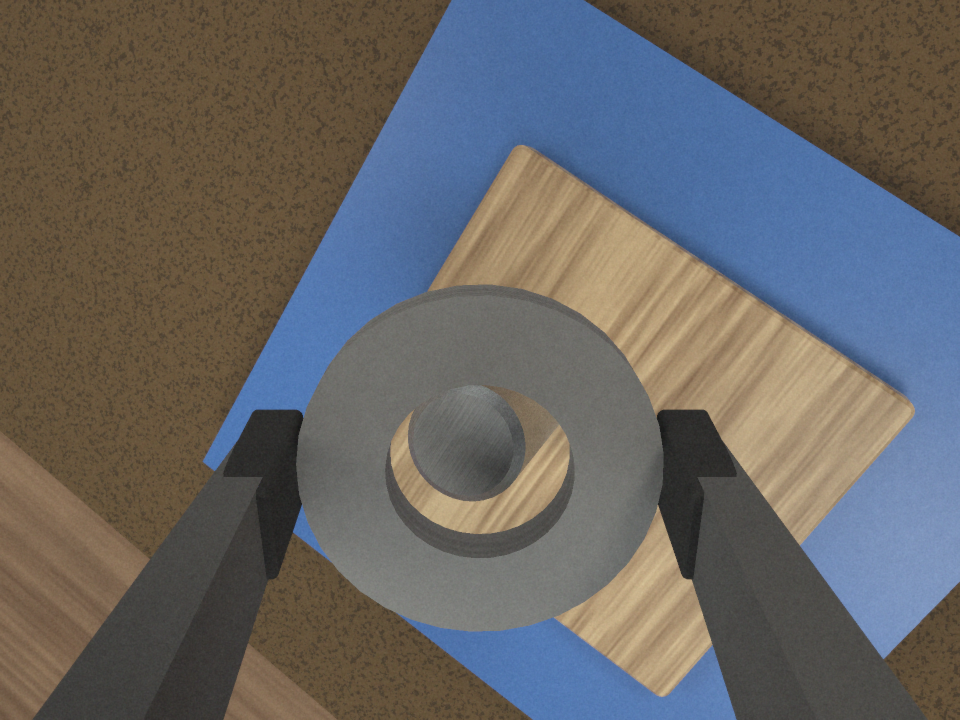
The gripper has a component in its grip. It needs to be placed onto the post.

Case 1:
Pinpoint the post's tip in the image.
(462, 445)

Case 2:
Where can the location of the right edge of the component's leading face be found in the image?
(653, 448)

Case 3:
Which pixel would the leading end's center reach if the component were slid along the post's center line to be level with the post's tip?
(508, 425)

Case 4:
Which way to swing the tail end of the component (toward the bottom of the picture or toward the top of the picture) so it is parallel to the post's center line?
up

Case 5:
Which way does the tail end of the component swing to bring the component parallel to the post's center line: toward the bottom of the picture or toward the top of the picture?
up

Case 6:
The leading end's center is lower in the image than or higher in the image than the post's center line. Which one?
higher

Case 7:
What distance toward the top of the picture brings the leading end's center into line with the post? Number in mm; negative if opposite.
-4.9

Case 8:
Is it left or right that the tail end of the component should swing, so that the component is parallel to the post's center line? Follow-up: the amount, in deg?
17 degrees left
